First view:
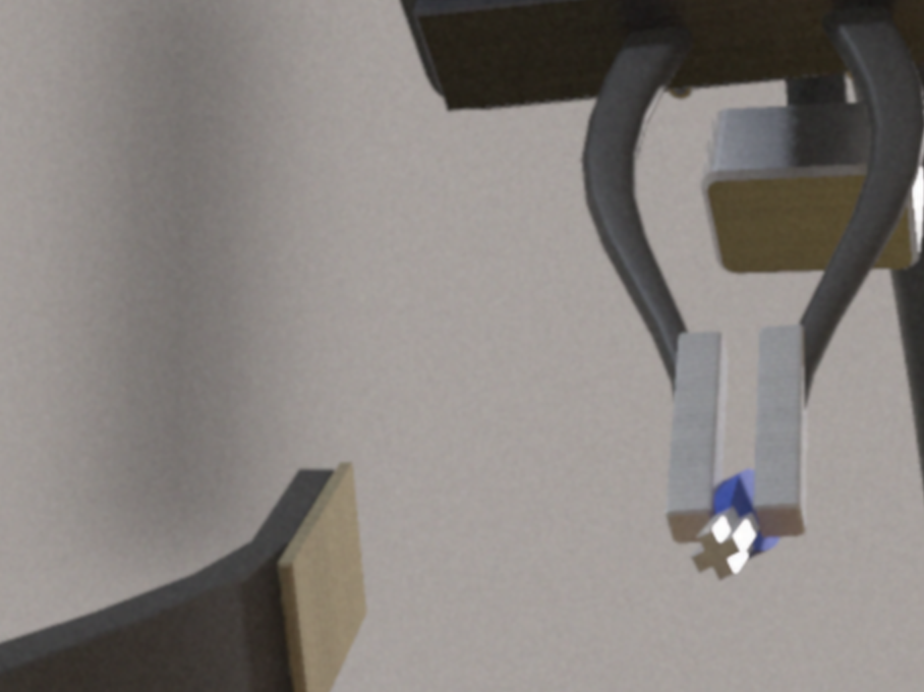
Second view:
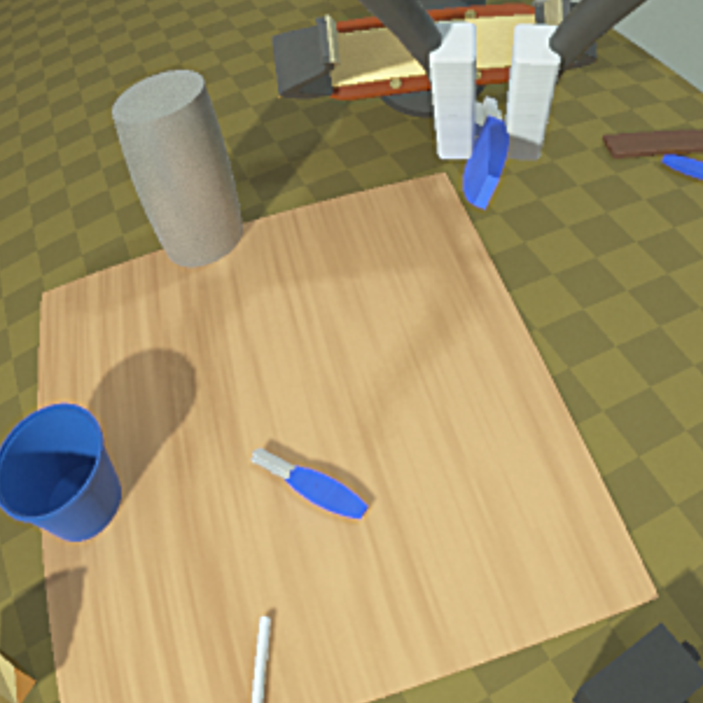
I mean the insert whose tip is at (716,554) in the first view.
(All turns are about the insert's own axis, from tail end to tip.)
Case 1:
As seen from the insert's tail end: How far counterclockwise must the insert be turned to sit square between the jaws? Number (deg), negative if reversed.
22
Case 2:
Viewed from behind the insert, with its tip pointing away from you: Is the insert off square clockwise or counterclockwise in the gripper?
Clockwise
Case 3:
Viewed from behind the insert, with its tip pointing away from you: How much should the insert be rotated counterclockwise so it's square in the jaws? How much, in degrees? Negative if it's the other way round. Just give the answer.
22
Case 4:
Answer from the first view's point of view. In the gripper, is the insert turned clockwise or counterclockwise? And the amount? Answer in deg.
Counterclockwise, 22 degrees
